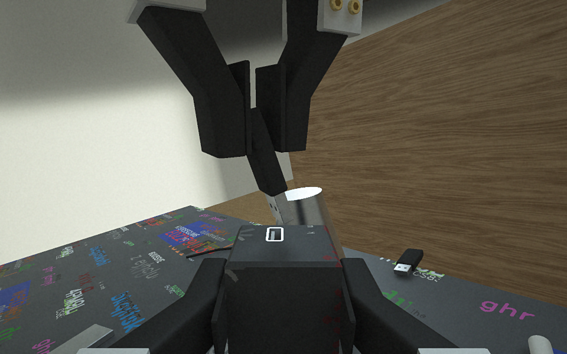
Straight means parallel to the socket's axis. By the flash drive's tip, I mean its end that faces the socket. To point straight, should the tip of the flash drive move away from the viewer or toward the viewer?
toward
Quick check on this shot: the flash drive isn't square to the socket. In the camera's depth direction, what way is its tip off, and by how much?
Away from the camera, 4°
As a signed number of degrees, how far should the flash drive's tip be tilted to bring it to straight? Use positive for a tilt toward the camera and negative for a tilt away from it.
+4°
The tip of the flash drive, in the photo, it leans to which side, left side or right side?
right
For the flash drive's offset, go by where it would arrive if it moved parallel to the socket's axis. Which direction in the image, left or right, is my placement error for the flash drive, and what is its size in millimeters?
Right, 3.3 mm
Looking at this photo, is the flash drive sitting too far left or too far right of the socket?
It's sitting too far right.
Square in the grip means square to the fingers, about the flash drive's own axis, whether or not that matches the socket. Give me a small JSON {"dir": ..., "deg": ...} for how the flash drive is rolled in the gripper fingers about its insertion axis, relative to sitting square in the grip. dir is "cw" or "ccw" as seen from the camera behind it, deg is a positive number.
{"dir": "cw", "deg": 10}
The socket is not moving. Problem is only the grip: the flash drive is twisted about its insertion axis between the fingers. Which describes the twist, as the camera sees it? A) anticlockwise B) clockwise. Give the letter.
B
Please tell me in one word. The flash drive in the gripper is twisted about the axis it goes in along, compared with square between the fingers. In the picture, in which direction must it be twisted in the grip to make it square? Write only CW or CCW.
CCW
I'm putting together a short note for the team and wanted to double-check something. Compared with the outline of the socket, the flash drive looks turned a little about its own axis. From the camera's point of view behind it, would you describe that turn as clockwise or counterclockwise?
Counterclockwise
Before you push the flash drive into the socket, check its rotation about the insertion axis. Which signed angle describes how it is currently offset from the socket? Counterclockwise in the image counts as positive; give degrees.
+22°
